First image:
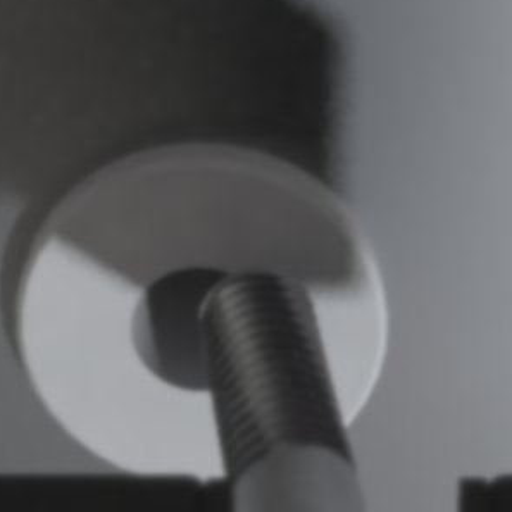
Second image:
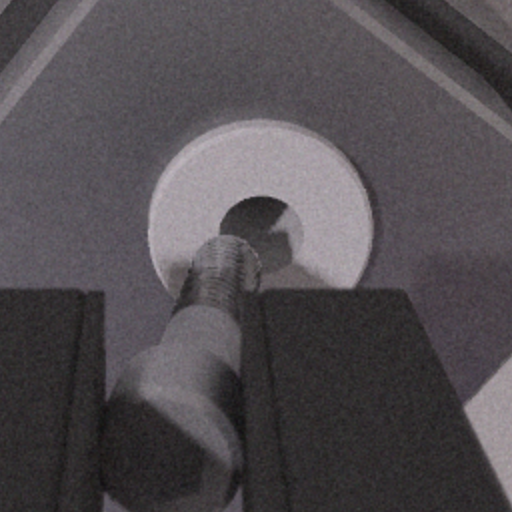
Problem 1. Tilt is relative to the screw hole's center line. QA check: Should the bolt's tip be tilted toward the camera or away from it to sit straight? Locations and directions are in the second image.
The tip should be tilted 7° toward the camera.

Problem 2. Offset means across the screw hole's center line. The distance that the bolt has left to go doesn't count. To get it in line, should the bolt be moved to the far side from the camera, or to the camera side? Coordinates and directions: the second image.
To the camera side, 2 mm.

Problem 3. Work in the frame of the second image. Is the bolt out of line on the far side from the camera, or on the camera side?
On the far side from the camera, 2 mm.

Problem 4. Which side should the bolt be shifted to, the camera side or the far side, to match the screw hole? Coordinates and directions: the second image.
The camera side, 2 mm.

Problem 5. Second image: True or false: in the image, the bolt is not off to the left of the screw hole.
False

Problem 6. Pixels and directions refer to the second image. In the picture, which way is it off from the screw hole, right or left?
left

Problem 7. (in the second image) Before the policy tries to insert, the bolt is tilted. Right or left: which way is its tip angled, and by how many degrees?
Right, 9 degrees

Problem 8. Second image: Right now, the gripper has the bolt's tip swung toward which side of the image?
Right

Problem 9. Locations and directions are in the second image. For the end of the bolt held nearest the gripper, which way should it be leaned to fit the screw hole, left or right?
right
